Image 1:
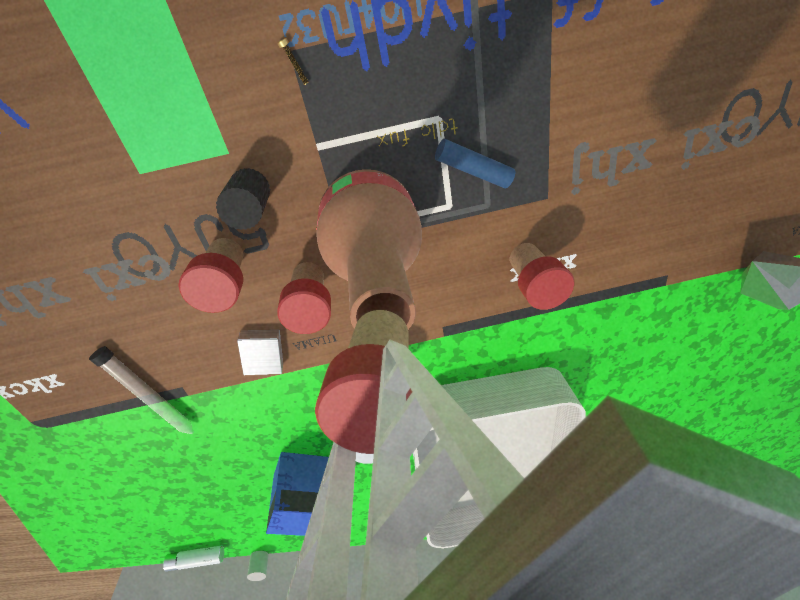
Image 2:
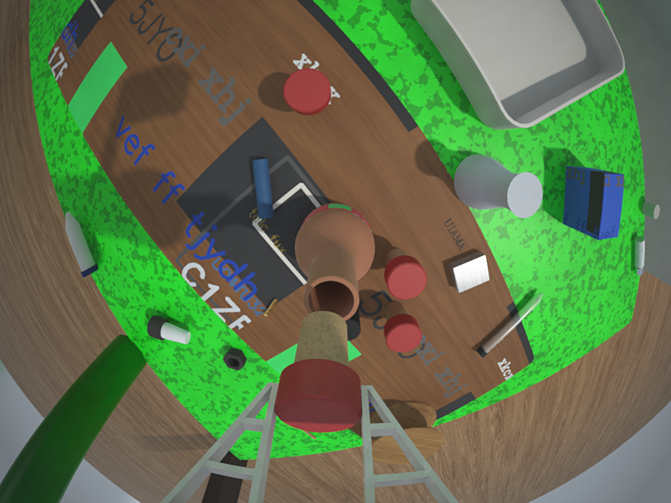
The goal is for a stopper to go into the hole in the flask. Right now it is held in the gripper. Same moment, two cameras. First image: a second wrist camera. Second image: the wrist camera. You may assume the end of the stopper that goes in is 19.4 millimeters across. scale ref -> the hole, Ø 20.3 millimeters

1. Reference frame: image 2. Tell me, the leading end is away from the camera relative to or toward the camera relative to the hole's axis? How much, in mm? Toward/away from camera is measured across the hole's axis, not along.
away, 4 mm

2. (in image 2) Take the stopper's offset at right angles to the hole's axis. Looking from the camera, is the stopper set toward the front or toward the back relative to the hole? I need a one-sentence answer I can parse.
It is set toward the back.

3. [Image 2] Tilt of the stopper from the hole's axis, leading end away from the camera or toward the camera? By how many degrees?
toward, 12°

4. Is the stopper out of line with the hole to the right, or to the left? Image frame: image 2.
left

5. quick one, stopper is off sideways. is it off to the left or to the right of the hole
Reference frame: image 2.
to the left
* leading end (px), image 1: (381, 333)
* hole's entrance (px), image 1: (383, 315)
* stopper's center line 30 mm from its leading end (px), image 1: (371, 393)
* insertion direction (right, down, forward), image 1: [-0.13, -0.55, 0.82]
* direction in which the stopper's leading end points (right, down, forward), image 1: [0.05, -0.48, 0.88]
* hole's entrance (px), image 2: (331, 301)
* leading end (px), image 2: (324, 327)
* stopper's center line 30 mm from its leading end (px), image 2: (319, 392)
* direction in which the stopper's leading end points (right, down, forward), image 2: [0.01, -0.53, 0.85]
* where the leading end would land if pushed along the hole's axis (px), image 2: (326, 308)
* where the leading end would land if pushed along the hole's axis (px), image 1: (377, 308)

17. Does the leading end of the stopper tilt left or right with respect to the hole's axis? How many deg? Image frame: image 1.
right, 10°

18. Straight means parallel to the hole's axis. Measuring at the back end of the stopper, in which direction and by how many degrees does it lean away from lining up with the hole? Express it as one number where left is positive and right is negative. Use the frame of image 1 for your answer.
+10°

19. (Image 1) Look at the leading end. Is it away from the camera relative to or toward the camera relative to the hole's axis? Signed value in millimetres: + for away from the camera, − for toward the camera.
-4

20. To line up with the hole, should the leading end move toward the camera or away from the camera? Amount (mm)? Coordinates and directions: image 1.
away, 4 mm
